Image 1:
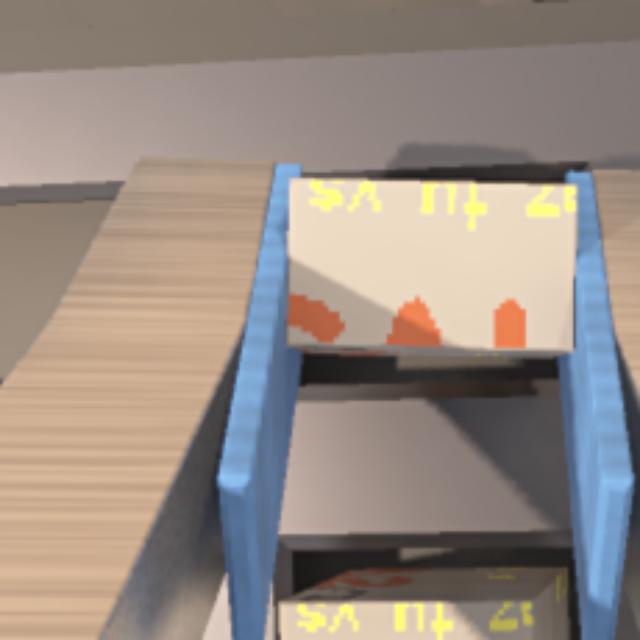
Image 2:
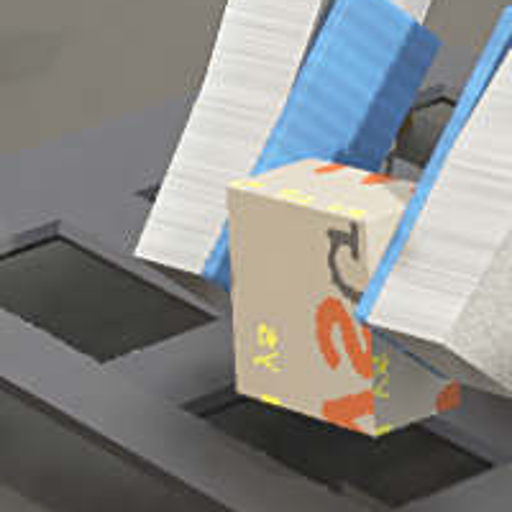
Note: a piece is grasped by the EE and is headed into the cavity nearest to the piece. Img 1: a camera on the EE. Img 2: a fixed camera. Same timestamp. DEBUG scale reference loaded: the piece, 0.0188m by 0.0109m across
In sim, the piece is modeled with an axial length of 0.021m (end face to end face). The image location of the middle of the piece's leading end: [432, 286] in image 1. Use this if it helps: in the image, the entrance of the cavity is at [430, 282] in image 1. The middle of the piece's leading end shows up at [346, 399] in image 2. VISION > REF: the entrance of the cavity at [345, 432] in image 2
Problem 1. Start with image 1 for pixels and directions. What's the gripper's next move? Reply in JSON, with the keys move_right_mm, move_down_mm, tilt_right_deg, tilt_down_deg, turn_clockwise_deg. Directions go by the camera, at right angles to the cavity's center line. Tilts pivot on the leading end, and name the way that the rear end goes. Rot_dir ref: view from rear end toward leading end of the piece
{"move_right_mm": -0.8, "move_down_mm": -0.5, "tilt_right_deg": -11, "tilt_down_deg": 0, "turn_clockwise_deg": -2}
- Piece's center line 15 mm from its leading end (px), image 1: [433, 272]
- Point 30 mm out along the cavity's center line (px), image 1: [334, 246]
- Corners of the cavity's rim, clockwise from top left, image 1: [286, 189], [575, 177], [580, 378], [287, 386]
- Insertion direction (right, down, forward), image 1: [0.12, 0.09, 0.99]
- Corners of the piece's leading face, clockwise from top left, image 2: [237, 393], [320, 363], [459, 406], [375, 437]
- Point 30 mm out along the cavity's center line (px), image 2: [377, 151]
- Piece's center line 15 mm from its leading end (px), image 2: [340, 251]
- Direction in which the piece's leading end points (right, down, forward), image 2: [0.12, 0.93, 0.34]
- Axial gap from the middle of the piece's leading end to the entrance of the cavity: 3 mm
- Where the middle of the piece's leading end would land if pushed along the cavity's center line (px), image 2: [343, 427]
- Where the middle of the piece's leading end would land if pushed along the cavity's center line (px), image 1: [440, 289]
